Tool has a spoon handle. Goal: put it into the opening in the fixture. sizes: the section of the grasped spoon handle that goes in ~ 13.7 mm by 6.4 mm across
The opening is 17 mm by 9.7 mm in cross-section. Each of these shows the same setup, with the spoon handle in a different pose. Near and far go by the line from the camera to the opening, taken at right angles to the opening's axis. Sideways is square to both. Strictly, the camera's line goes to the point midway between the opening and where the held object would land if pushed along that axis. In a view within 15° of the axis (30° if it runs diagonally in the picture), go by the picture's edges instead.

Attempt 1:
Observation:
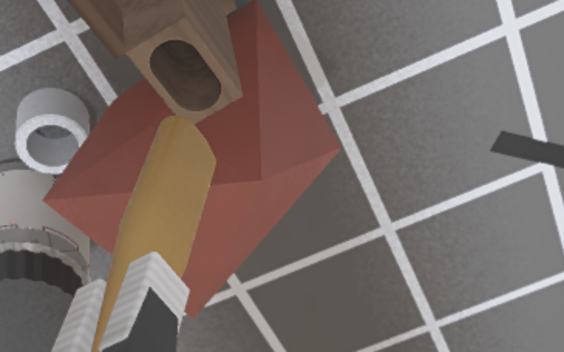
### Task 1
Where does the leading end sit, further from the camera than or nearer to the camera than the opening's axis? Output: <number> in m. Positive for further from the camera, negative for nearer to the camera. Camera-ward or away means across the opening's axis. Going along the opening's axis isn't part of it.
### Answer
0.0062
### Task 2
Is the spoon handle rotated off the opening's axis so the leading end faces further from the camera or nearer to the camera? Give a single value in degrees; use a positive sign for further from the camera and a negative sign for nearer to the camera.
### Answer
7
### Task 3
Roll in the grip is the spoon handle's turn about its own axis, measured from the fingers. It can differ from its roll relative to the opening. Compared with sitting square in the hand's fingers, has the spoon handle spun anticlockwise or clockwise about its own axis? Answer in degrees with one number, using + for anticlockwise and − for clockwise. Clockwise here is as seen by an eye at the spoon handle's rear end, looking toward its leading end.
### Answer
0
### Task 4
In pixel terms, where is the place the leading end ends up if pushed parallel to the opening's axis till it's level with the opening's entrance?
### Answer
[187, 104]
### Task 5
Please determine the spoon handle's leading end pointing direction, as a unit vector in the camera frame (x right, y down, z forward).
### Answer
[0.10, -0.64, 0.76]

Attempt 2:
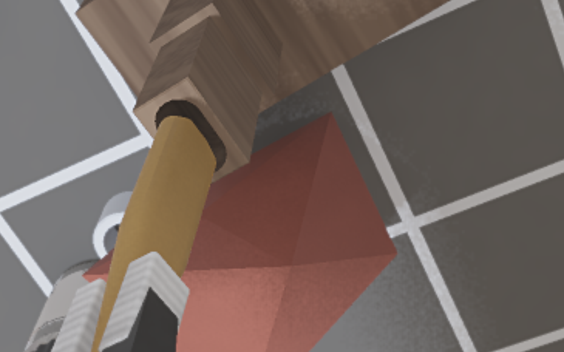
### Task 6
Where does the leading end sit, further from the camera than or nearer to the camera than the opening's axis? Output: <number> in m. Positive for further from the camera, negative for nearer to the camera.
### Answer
-0.0026
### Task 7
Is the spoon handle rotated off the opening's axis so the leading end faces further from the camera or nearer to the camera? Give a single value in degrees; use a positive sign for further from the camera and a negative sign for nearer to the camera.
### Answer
-6
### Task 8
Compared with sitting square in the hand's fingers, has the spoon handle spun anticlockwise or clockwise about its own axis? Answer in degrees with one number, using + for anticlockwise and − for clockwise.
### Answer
0
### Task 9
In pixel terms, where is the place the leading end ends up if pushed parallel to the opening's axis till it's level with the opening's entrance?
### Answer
[194, 126]
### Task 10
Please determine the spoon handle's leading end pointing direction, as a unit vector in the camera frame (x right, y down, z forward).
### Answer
[0.10, -0.64, 0.76]

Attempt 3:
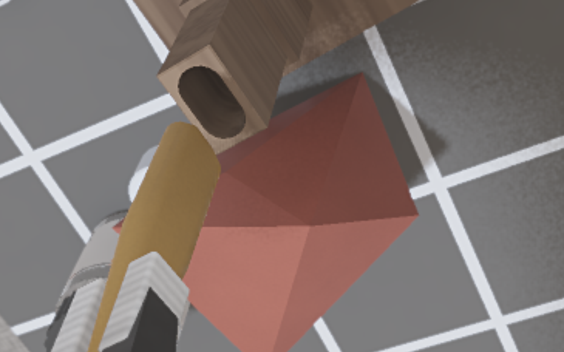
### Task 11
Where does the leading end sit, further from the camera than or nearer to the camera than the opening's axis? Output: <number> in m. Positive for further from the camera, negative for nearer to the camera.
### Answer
0.0000
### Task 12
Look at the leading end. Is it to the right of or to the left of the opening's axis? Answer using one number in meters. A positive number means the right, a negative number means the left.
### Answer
0.0000
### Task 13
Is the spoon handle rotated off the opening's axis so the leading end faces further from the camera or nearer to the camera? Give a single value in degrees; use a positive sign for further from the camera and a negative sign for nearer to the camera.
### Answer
0
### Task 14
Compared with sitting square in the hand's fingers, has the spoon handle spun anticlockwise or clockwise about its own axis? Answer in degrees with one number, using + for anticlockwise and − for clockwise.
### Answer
0
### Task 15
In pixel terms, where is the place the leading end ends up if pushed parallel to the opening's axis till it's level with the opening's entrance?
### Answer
[212, 103]
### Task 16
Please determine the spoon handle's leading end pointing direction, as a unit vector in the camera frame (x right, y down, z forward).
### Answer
[0.12, -0.62, 0.78]

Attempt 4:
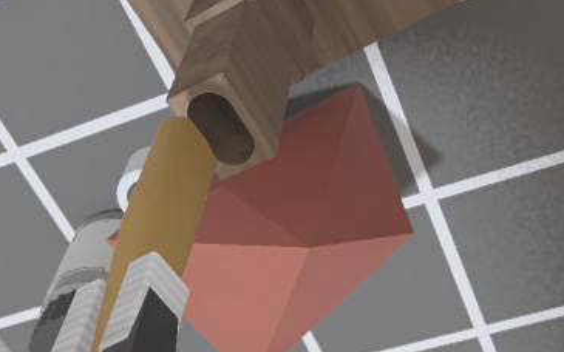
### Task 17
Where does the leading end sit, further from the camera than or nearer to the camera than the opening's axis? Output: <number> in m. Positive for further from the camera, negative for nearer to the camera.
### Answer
-0.0027
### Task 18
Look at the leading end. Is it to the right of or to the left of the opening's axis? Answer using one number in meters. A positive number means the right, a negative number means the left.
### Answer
-0.0051
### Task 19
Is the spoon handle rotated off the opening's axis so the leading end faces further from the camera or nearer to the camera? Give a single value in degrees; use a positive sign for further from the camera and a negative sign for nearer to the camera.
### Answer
0
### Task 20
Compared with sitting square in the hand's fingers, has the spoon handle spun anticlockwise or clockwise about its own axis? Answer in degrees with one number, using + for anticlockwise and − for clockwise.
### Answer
0
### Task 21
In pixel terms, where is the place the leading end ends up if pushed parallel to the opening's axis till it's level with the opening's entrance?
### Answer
[200, 110]
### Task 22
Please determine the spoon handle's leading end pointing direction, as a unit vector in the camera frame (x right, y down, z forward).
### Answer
[0.10, -0.64, 0.76]

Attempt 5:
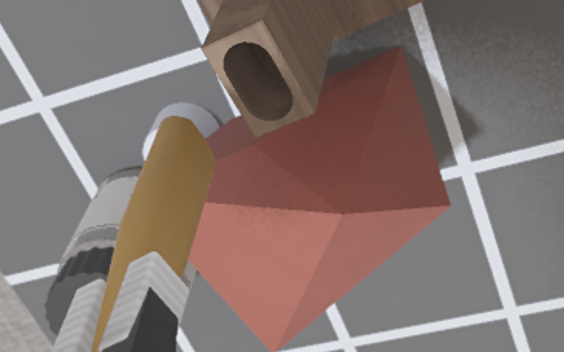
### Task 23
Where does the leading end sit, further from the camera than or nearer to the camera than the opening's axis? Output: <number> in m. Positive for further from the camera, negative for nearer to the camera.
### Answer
0.0116
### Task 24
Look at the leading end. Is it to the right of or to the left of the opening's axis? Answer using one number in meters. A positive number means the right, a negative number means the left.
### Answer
-0.0081
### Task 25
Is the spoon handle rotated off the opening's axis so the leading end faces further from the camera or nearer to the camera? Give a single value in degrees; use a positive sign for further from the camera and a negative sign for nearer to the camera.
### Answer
2
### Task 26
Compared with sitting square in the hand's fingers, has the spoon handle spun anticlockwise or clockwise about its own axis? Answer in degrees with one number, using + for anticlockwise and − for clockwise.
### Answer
0
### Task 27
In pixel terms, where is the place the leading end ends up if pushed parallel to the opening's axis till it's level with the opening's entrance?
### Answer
[199, 115]
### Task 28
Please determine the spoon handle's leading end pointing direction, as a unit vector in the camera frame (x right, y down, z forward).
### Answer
[0.10, -0.64, 0.76]

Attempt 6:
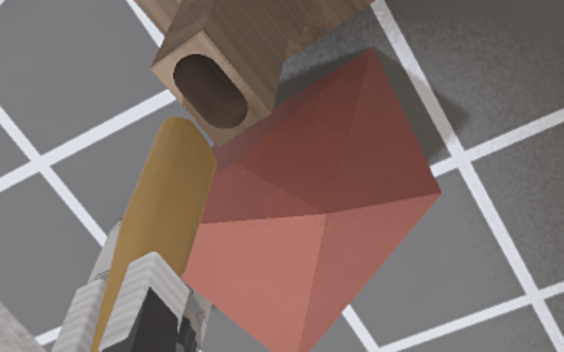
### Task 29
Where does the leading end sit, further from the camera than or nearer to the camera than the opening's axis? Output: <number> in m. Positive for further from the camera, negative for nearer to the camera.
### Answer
0.0060
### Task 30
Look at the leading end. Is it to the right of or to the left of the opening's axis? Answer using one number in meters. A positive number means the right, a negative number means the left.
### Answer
-0.0005
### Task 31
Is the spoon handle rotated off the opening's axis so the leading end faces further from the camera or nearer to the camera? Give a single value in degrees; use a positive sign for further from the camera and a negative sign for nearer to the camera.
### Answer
0
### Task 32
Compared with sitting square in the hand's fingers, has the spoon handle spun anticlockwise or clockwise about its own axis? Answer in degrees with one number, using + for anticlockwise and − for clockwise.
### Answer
0
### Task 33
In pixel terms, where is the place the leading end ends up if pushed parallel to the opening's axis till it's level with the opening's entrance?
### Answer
[199, 117]
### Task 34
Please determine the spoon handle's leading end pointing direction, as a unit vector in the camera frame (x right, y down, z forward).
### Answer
[0.10, -0.64, 0.76]

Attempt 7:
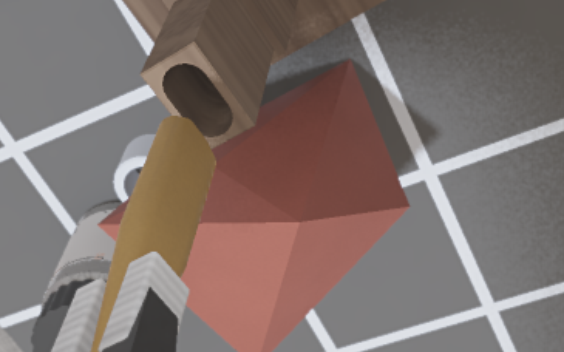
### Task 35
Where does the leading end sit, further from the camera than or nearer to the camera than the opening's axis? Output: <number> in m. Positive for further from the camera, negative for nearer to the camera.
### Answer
0.0008
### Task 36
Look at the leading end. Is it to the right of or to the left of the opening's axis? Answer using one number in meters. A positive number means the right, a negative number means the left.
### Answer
0.0010
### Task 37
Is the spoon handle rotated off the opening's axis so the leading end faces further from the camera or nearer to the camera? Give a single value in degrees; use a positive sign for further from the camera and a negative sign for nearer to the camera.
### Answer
0
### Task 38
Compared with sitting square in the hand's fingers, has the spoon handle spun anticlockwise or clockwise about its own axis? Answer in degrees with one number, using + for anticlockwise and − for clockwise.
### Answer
0
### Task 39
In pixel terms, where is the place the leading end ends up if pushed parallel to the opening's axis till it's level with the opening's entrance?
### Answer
[201, 106]
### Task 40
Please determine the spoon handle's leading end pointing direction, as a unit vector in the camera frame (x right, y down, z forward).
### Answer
[0.10, -0.64, 0.76]

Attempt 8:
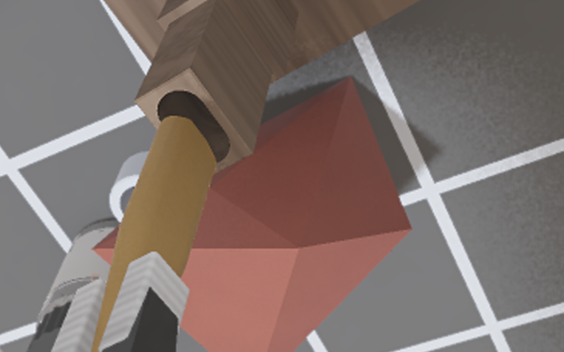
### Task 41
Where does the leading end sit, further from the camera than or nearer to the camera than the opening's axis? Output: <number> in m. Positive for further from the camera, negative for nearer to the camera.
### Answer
0.0000
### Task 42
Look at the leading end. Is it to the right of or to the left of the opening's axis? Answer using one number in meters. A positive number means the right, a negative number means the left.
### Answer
0.0000
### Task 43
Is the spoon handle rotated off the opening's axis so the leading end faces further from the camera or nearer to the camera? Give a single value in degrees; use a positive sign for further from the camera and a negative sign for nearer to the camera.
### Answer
0
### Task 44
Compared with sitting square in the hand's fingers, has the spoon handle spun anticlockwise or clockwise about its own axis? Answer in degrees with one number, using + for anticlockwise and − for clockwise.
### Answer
0
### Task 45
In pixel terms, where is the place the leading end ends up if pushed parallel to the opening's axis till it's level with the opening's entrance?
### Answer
[193, 128]
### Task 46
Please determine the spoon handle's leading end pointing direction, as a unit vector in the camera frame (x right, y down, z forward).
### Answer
[0.10, -0.64, 0.76]
